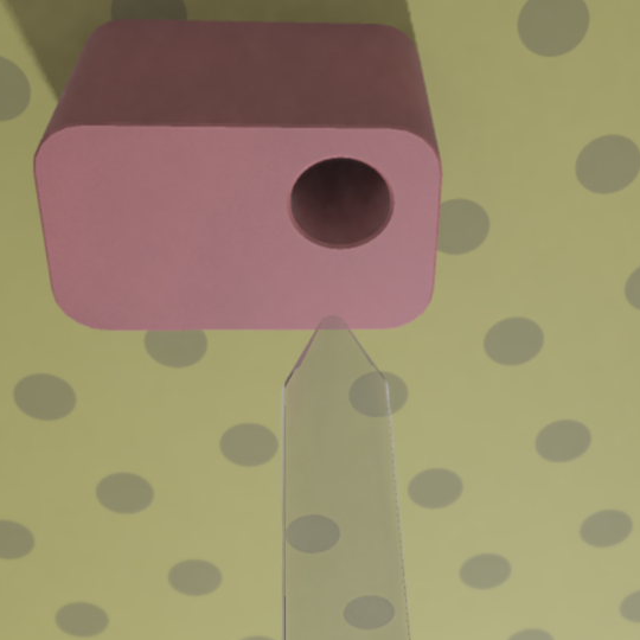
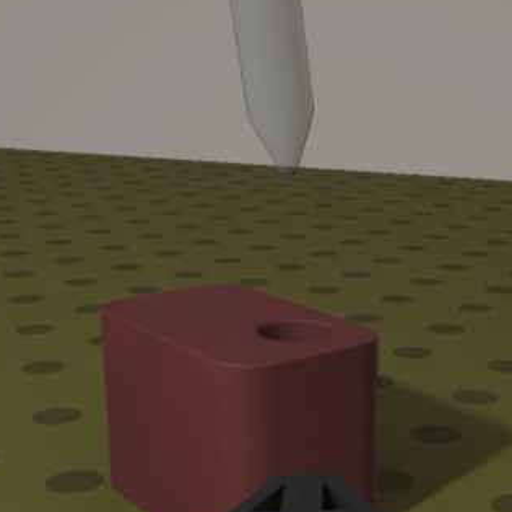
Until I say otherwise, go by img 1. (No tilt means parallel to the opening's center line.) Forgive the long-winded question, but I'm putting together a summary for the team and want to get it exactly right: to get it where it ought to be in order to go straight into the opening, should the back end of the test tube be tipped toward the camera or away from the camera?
Toward
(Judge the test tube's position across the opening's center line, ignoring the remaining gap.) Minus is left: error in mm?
-2.2 mm
